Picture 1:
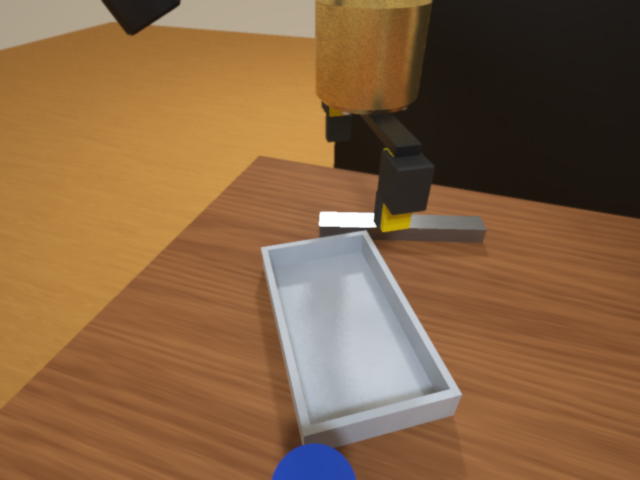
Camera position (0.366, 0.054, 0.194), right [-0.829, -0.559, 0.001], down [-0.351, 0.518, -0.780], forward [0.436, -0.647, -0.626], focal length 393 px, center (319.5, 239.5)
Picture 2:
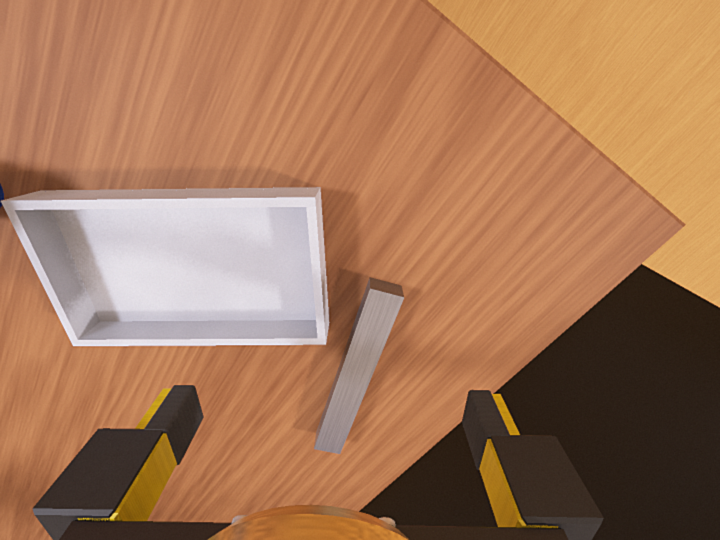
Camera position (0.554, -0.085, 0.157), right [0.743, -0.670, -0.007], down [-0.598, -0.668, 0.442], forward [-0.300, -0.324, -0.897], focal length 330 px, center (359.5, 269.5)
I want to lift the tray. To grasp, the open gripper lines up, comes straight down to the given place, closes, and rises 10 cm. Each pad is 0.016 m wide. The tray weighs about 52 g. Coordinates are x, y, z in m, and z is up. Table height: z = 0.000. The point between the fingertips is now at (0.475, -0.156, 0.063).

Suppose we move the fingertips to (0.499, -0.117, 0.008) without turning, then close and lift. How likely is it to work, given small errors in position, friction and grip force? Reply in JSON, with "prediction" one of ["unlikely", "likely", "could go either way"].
{"prediction": "likely"}

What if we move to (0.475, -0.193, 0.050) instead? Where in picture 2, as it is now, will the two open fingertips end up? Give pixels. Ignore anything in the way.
(277, 422) and (501, 425)

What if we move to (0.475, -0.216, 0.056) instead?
(310, 459) and (532, 462)
